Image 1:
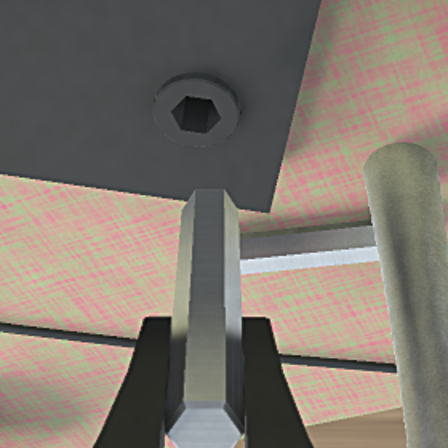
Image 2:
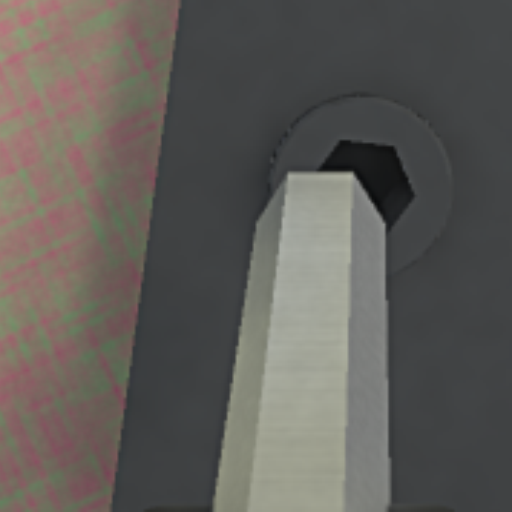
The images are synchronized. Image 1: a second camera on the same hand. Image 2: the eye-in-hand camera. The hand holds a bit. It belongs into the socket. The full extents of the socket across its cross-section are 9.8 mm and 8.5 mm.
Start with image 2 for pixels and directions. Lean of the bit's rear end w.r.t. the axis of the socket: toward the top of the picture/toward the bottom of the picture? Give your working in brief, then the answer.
Tip at (320, 219)
30 mm back along its center line: (303, 475)
If it were straight, that would be at (337, 336)
The difference has a component of 145.6 px toward the bottom of the picture
At about 18.14 px/mm, that's 145.6 / 18.14 = 8.0 mm
Its rear end leans asin(8.0 / 30) = 15° that way, so its tip points toward the top of the picture
So: down
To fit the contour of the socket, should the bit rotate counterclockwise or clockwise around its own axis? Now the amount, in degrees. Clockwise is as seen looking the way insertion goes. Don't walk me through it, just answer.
clockwise, 8 degrees
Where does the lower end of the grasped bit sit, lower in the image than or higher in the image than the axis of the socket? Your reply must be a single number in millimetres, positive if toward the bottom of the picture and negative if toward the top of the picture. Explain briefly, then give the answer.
Tip at (320, 219), socket at (361, 190)
Gap along the axis ≈ 22.3 mm
Pushed straight in, it lands at (313, 165)
Its miss has a component of 24.7 px toward the top of the picture
Scale that way ≈ 11.17 px/mm
Offset = 24.7 / 11.17 = 2.2 mm
So: -2.2
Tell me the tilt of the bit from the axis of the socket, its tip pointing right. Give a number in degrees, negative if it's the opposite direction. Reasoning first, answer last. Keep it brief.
Tip at (320, 219)
30 mm back along its center line: (303, 475)
If it were straight, that would be at (337, 336)
The difference has a component of 32.8 px left
At about 17.97 px/mm, that's 32.8 / 17.97 = 1.8 mm
Its rear end leans asin(1.8 / 30) = 3° that way, so its tip points right
So: +3
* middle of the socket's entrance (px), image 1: (196, 115)
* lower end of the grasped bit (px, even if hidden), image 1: (209, 208)
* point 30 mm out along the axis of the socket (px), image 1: (179, 231)
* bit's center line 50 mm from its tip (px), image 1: (204, 428)
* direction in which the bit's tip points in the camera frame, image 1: [0.00, -0.34, 0.94]
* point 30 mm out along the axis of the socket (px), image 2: (385, 274)
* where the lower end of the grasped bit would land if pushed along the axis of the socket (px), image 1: (218, 125)
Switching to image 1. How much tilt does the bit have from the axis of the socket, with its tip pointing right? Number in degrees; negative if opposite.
-2
